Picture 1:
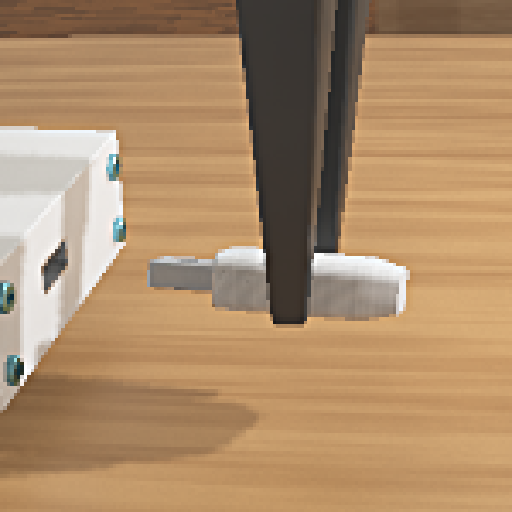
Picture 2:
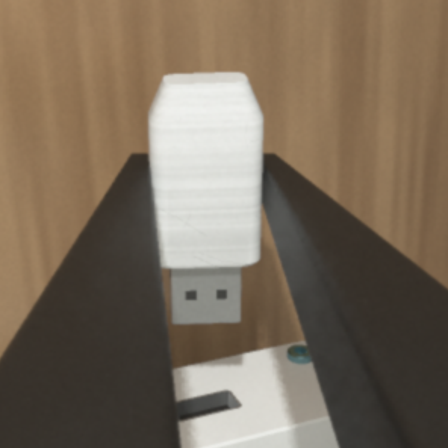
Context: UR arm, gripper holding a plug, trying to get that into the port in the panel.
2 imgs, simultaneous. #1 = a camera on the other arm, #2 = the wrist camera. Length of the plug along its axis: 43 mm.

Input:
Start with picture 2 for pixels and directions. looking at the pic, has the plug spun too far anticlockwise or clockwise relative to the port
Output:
clockwise

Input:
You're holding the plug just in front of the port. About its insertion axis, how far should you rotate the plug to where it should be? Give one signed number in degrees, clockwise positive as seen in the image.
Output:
-20°

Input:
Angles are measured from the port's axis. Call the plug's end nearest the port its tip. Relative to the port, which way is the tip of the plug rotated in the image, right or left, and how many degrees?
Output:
Right, 2 degrees

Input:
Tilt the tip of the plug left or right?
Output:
Left
